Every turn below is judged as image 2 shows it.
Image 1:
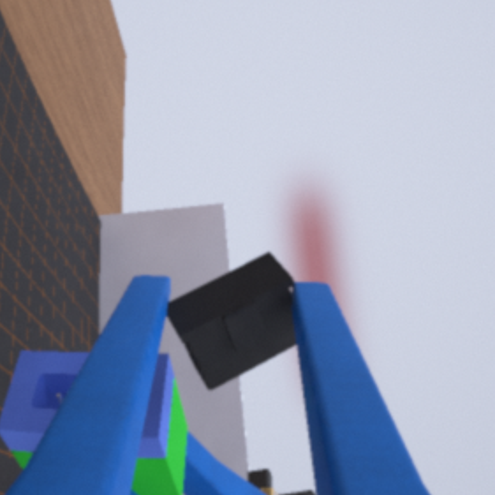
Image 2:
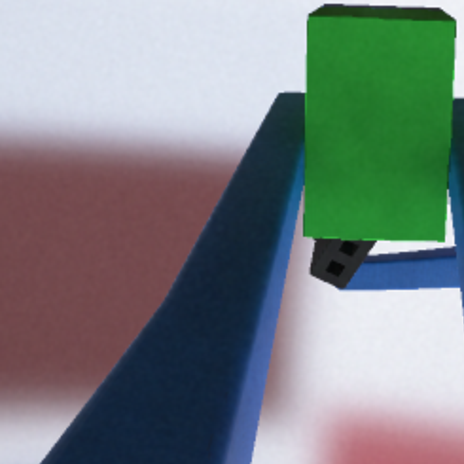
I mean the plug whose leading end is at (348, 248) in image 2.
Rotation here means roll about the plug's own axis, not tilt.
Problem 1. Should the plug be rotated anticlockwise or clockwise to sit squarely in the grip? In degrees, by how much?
27.3° anticlockwise
